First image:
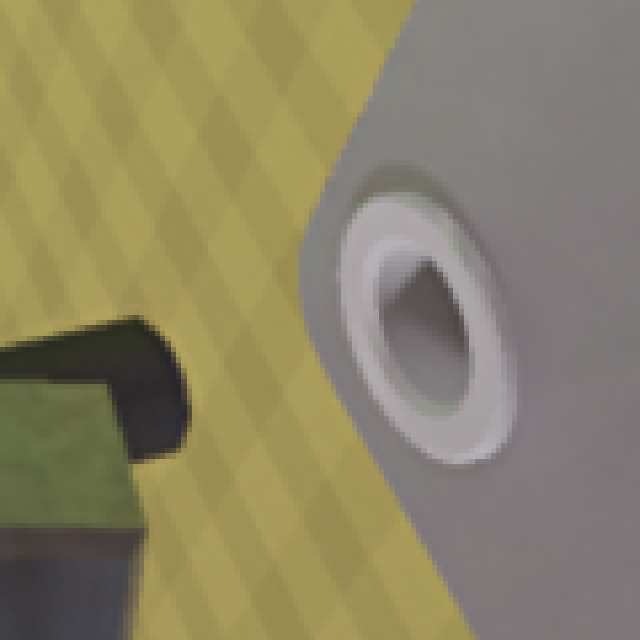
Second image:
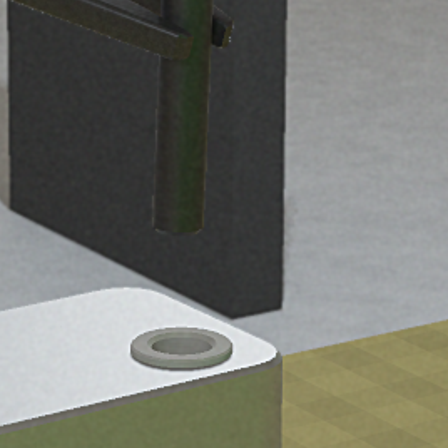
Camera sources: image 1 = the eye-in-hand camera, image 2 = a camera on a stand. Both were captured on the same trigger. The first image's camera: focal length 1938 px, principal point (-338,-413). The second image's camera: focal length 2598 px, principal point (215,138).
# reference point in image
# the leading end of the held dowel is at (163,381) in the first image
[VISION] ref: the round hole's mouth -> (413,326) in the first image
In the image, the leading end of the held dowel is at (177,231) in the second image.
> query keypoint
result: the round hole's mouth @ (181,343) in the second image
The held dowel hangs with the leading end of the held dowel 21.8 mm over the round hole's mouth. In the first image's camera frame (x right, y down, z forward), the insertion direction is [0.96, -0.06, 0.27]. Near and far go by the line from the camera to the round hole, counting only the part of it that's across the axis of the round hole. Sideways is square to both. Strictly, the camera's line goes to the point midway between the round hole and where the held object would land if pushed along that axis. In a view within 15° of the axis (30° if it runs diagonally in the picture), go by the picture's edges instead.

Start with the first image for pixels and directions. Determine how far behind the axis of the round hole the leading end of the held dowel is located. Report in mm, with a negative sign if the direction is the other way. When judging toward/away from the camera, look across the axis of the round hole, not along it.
-0.8

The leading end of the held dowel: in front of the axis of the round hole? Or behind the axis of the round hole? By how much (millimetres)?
0.8 mm in front

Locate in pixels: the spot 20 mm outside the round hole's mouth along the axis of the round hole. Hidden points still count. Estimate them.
(179,369)

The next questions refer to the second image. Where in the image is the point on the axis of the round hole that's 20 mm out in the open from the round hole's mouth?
(182,241)

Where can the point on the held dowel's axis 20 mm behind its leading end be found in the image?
(182,125)

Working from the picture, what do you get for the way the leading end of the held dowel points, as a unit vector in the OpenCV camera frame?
[-0.04, 0.98, 0.21]

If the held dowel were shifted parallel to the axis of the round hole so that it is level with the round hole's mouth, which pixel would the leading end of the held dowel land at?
(177,342)

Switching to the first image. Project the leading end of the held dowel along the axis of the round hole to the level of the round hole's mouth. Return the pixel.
(421,333)
